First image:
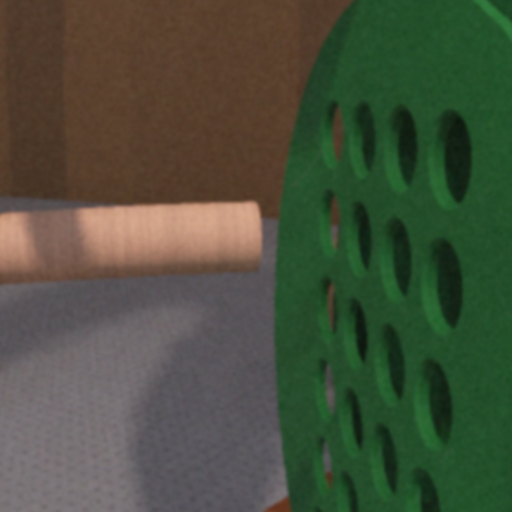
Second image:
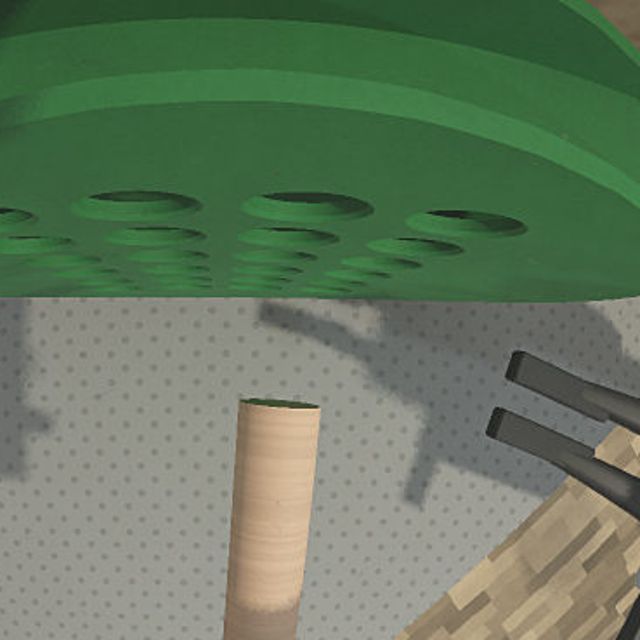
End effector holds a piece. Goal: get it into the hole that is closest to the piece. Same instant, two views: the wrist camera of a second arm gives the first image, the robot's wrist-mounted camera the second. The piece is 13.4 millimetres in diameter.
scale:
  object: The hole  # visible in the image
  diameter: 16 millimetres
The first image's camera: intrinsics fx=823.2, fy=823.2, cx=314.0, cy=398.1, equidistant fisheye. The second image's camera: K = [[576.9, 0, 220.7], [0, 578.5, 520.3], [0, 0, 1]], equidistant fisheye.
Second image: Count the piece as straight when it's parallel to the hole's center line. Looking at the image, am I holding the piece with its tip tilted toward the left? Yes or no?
No
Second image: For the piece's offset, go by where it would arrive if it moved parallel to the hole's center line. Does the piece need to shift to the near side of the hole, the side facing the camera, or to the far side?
far
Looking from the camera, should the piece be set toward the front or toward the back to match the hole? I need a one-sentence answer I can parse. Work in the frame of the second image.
It should be set toward the back.
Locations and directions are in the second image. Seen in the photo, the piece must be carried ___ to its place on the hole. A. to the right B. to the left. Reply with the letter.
A
